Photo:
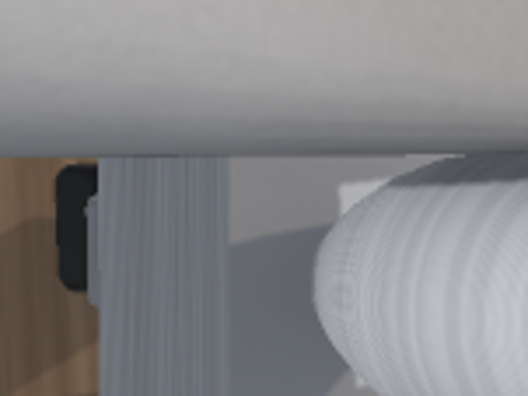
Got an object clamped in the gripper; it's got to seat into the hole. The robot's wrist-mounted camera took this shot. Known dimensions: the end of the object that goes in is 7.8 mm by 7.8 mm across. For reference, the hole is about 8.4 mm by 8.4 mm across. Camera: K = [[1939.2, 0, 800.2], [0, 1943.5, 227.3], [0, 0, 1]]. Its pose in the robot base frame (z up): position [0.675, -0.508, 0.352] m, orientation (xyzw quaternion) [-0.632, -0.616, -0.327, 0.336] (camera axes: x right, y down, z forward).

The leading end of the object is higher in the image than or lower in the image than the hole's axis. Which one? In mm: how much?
Lower, 1.6 mm

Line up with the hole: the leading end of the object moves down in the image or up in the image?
Up

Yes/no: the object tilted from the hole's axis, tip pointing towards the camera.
No

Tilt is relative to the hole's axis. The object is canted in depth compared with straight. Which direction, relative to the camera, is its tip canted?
Away from the camera

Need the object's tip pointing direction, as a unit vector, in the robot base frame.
[-0.07, 0.23, -0.97]

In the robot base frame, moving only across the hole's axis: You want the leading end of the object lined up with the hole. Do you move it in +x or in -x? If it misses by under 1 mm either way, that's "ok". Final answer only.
-x

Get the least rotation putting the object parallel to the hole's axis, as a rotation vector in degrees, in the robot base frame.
[-3, -4, -1]

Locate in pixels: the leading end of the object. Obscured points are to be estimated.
(139, 248)

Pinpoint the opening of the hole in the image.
(117, 226)

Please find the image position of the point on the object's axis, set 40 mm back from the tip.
(453, 291)

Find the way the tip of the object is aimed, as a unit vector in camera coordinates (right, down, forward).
[-0.68, -0.05, 0.73]

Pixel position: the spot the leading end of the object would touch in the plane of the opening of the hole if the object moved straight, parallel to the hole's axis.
(121, 248)

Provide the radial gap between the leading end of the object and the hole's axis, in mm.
1.6 mm
